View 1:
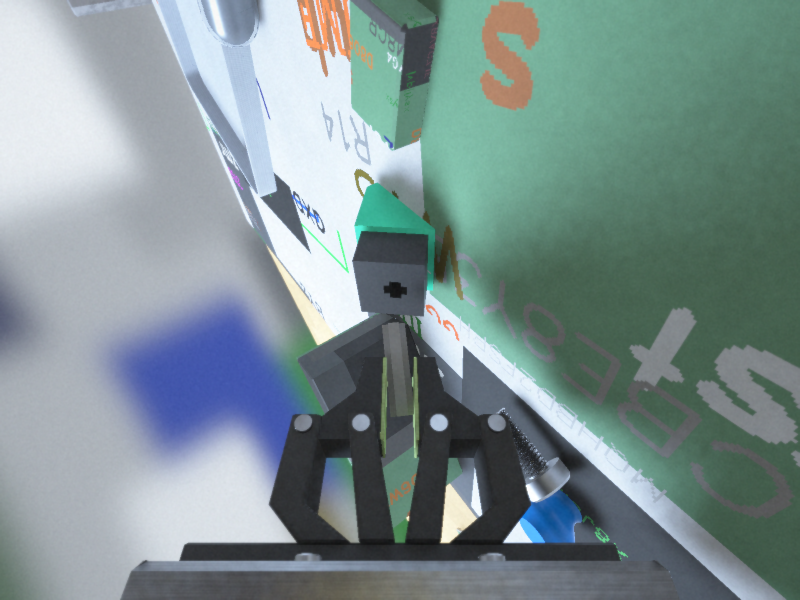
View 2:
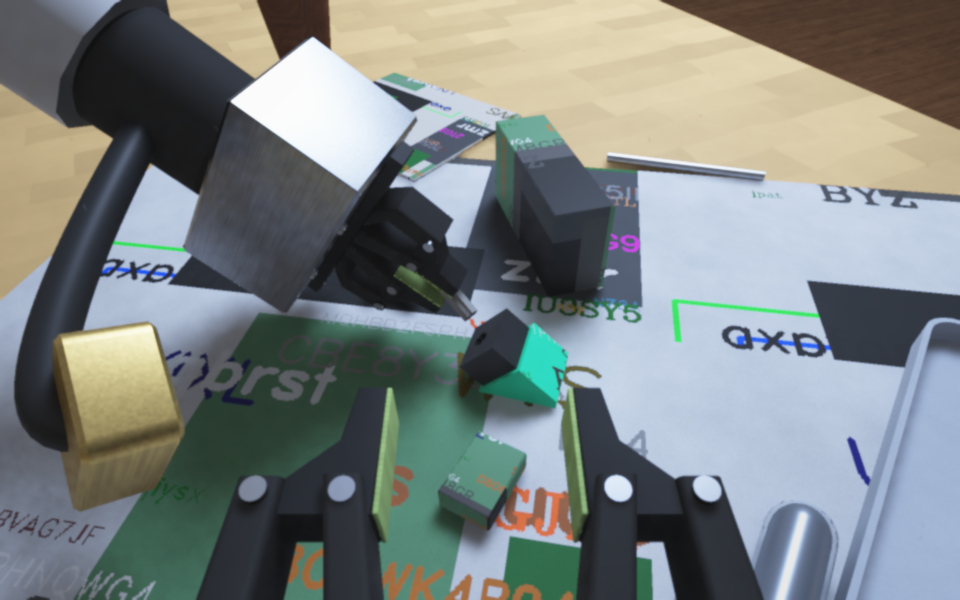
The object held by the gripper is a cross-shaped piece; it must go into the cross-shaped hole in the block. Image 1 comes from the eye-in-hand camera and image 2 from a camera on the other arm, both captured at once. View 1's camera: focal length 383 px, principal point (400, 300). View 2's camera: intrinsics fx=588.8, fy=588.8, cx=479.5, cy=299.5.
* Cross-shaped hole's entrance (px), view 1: (395, 290)
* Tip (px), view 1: (393, 325)
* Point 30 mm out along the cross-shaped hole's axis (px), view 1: (380, 370)
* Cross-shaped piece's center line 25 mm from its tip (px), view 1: (401, 404)
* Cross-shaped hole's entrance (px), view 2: (480, 339)
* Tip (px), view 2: (471, 315)
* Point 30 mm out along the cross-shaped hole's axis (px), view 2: (429, 296)
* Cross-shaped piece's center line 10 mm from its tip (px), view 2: (456, 299)
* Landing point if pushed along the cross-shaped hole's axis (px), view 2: (484, 327)
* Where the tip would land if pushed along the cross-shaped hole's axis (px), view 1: (396, 305)

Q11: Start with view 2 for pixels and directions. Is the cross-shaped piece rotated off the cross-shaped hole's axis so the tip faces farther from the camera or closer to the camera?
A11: Closer

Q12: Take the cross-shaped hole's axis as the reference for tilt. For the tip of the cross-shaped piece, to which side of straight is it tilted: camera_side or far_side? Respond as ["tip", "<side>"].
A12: ["tip", "camera_side"]

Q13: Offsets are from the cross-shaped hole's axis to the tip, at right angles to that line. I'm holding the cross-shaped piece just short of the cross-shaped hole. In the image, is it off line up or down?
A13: up

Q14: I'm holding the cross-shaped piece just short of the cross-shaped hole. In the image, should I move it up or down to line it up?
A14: down

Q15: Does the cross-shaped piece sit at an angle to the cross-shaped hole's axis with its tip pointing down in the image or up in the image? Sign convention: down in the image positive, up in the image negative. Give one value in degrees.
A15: +9

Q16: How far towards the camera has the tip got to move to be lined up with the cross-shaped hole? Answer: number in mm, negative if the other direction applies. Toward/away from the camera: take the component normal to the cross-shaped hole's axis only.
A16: +5.5

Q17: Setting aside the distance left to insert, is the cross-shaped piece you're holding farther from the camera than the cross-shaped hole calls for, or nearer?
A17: Farther
